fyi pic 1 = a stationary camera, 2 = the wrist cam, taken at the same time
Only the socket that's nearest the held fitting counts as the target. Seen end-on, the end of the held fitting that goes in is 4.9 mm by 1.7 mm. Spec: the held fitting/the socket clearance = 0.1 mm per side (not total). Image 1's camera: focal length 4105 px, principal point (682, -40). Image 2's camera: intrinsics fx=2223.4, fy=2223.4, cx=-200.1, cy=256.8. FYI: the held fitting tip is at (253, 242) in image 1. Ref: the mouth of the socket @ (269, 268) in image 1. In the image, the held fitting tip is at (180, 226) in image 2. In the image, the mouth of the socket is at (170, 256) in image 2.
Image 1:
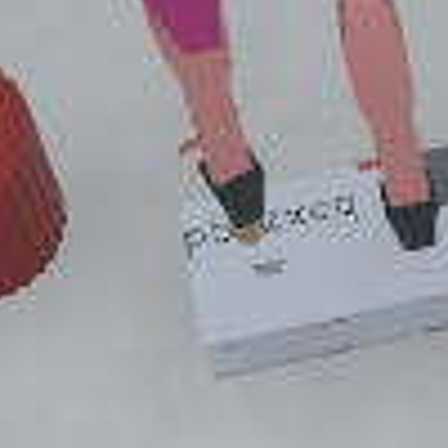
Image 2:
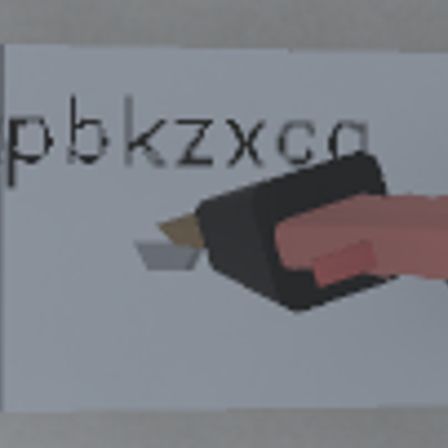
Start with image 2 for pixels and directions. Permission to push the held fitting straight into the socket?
Not yet. Roll the held fitting 18 degrees clockwise, as seen from its rear end. Move the held fitting 2.1 mm down in the image and 1.4 mm away from the camera. Then slide it straight in.
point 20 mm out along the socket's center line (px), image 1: (250, 205)
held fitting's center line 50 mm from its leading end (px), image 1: (202, 75)
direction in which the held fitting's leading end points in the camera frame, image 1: [0.06, 0.53, 0.85]
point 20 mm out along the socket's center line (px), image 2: (292, 265)
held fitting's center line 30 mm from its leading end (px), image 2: (388, 233)
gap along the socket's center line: 5.1 mm
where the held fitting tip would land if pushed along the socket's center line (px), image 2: (152, 224)
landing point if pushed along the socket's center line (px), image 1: (258, 258)

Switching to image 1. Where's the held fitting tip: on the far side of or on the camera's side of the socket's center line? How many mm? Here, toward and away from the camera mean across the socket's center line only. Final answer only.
far side, 2.3 mm
